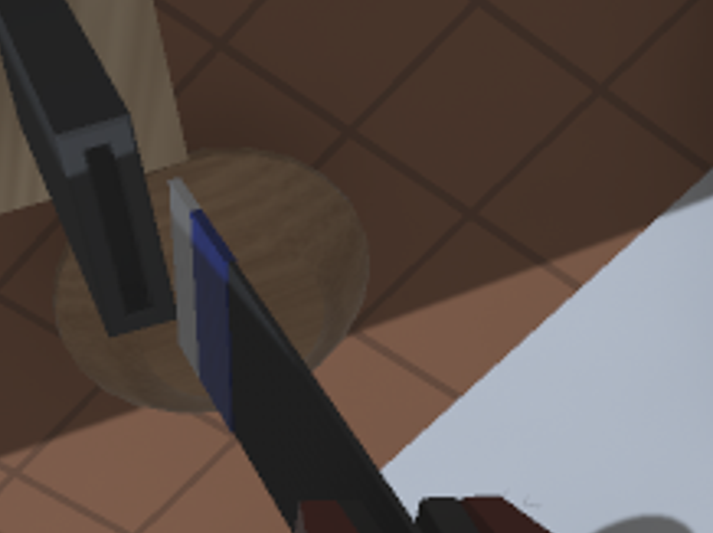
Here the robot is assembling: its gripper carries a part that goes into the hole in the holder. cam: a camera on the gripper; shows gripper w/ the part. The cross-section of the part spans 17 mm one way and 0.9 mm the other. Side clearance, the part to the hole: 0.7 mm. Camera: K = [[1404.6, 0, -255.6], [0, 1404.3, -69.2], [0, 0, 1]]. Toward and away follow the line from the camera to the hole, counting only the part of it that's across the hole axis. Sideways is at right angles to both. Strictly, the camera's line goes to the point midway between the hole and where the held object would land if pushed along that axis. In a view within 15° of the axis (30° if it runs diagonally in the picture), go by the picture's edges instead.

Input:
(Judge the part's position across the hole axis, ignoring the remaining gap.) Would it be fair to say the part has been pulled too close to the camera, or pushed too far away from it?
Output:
pulled

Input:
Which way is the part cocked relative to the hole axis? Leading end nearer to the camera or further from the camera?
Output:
Nearer

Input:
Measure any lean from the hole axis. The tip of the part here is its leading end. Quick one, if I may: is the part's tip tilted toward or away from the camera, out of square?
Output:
Toward

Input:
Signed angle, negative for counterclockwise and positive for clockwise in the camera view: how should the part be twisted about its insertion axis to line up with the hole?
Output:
-7°

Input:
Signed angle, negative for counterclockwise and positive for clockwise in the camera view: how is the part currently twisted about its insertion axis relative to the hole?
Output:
7°
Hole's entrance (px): (120, 232)
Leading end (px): (179, 263)
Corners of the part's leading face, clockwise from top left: (168, 179), (179, 177), (189, 342), (179, 344)
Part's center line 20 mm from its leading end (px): (298, 452)
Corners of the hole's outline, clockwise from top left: (86, 151), (111, 144), (152, 309), (128, 316)
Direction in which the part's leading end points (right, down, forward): [-0.12, -0.42, 0.90]
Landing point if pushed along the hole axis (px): (141, 192)
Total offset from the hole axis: 4.4 mm
